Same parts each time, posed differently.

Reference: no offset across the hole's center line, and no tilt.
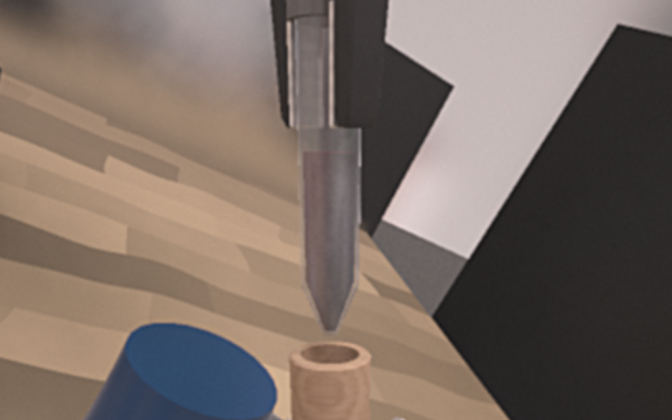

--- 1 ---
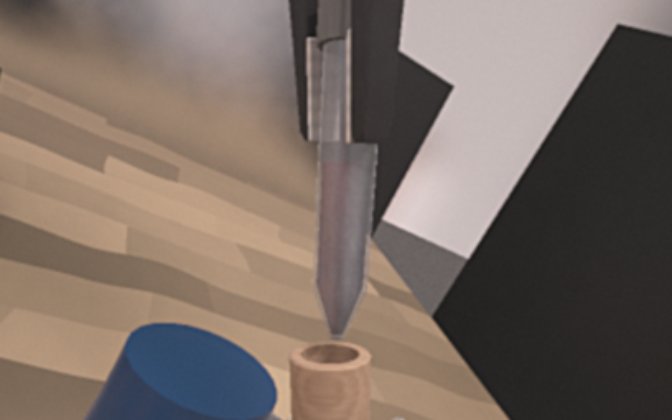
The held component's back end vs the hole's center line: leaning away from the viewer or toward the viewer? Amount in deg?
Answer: Away, 8°

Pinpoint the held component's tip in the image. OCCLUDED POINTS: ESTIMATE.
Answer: [336, 338]

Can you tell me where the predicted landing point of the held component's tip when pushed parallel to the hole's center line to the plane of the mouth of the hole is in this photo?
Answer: [336, 348]

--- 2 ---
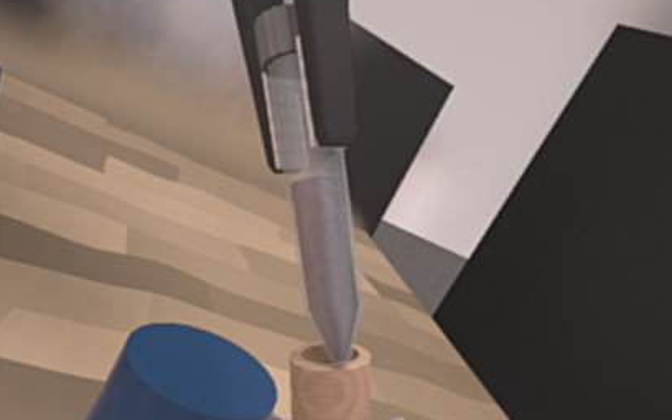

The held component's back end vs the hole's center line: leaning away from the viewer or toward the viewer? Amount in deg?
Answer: Away, 15°

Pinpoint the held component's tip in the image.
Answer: [341, 365]

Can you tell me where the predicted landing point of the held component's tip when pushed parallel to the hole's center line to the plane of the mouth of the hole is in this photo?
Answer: [341, 367]

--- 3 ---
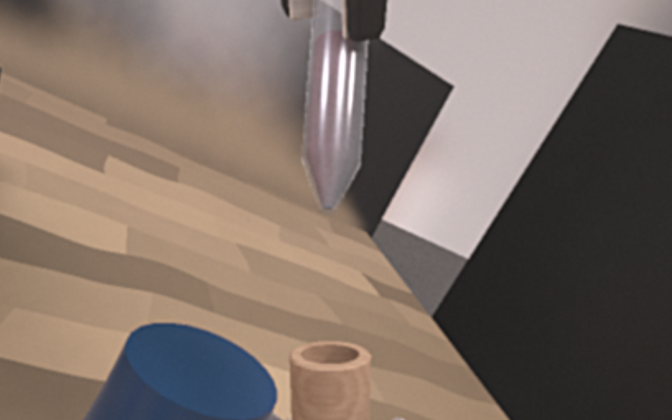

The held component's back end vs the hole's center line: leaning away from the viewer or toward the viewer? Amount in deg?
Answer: Away, 33°

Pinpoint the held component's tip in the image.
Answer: [327, 210]

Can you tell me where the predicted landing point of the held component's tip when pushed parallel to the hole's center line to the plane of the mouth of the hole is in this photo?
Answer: [328, 353]

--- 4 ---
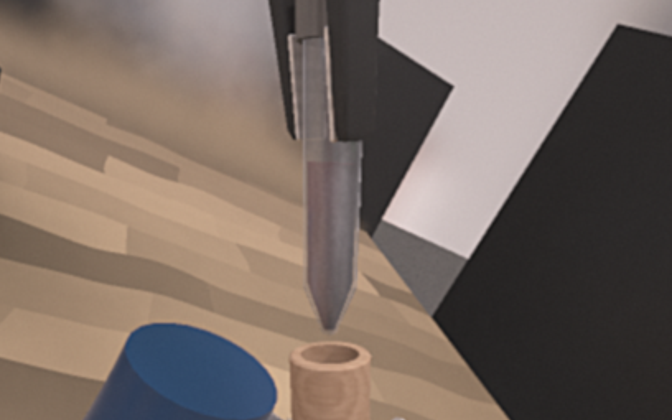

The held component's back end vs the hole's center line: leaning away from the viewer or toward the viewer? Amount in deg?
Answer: Away, 2°

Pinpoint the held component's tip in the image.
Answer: [329, 333]

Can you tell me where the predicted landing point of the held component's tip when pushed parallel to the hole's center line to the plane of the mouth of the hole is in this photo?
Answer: [329, 343]

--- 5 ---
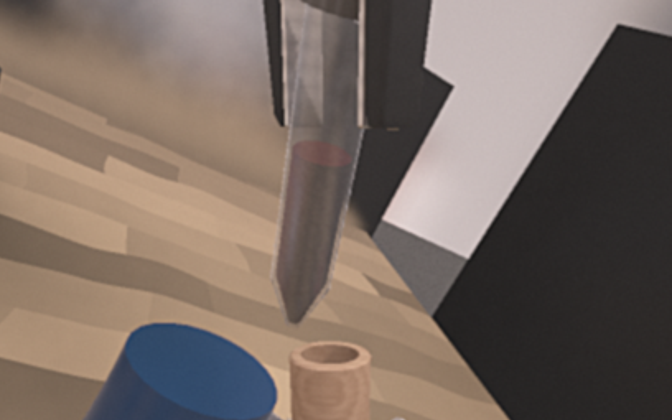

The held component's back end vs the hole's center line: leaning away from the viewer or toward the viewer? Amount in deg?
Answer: Toward, 20°

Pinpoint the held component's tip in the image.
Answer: [293, 324]

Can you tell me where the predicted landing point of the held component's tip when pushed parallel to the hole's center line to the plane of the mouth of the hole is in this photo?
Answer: [294, 357]

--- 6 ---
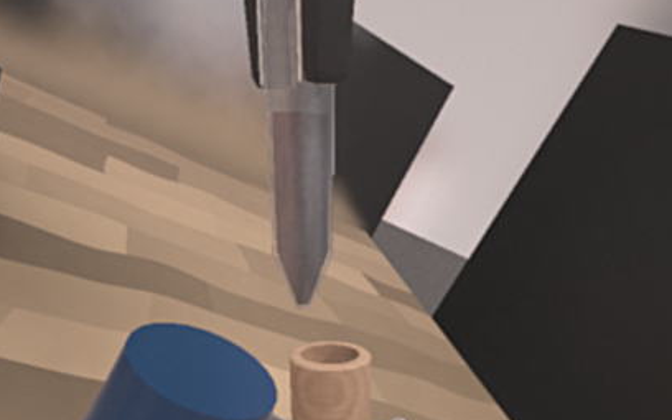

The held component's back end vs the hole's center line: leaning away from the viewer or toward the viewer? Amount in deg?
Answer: Toward, 1°

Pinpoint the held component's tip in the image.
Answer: [303, 307]

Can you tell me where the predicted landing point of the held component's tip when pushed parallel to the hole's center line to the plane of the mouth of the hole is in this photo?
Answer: [304, 359]

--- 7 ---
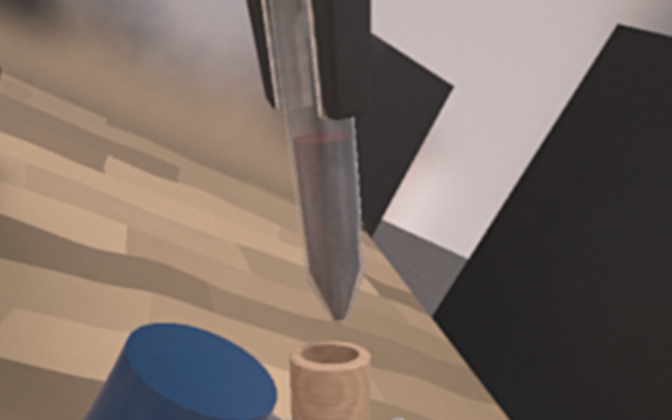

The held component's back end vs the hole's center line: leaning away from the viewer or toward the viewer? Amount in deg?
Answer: Toward, 9°

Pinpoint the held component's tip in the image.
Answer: [340, 322]

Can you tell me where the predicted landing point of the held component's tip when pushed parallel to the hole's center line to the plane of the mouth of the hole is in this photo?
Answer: [339, 357]
